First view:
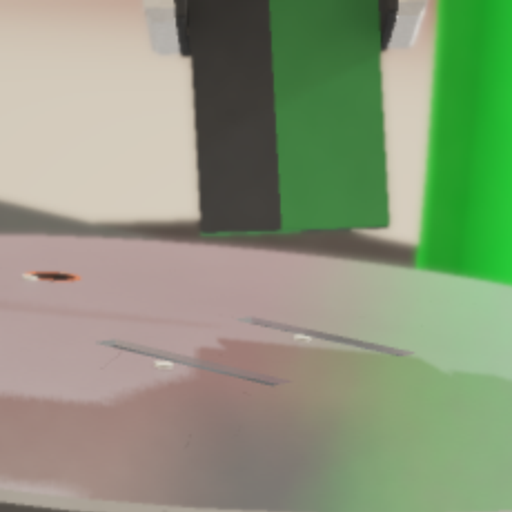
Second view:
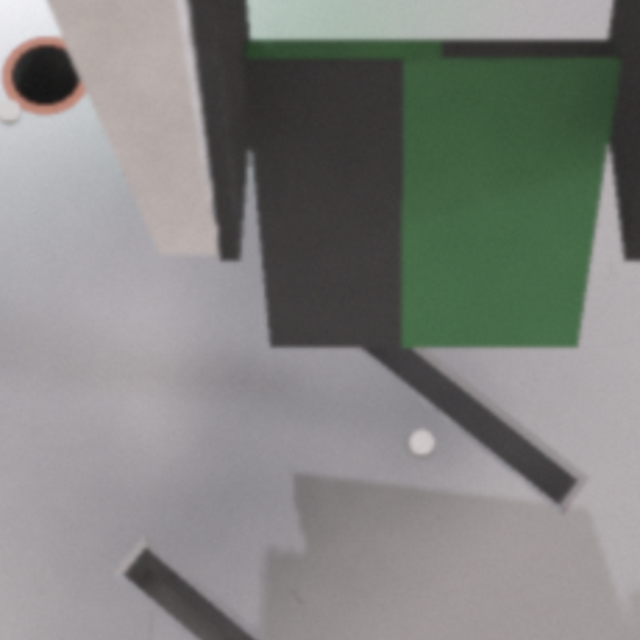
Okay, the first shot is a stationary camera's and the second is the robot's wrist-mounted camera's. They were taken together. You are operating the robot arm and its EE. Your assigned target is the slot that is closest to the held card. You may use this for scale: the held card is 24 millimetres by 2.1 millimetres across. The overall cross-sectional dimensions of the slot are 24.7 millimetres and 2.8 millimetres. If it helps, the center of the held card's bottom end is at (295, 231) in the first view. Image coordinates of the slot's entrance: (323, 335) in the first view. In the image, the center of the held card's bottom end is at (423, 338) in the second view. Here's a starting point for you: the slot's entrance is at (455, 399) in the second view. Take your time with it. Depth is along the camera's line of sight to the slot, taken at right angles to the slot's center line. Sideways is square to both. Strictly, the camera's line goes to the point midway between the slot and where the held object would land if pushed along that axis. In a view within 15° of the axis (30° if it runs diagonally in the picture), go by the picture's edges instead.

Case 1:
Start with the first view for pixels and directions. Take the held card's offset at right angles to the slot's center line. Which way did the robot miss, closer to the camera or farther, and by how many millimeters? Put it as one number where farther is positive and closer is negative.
+1.4 mm
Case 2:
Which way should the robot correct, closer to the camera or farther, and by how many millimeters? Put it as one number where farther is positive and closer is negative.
-1.4 mm
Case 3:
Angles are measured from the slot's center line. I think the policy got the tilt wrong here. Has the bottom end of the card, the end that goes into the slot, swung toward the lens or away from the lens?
toward
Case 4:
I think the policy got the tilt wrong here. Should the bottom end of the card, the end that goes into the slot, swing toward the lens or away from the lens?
away
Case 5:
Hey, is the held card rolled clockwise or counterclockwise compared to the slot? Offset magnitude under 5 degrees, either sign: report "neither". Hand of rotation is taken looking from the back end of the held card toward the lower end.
Counterclockwise
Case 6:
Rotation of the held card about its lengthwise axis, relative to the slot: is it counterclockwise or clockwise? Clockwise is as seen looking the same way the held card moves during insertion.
Counterclockwise
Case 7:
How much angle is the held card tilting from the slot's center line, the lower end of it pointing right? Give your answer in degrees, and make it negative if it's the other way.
7.9
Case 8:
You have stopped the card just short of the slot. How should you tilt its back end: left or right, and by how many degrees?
Right, 7.9°
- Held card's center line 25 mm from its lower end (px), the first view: (284, 34)
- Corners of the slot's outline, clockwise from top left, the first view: (239, 320), (252, 317), (411, 352), (399, 355)
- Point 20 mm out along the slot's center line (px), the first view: (337, 177)
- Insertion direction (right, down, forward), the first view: [-0.10, 0.95, 0.31]
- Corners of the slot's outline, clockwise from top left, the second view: (352, 298), (580, 479), (561, 505), (332, 322)
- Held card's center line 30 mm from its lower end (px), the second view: (430, 70)
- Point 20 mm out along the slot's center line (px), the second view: (497, 335)
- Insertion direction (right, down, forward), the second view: [-0.12, 0.40, 0.91]
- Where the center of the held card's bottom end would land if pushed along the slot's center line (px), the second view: (402, 379)
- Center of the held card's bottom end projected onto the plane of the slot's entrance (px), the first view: (287, 330)
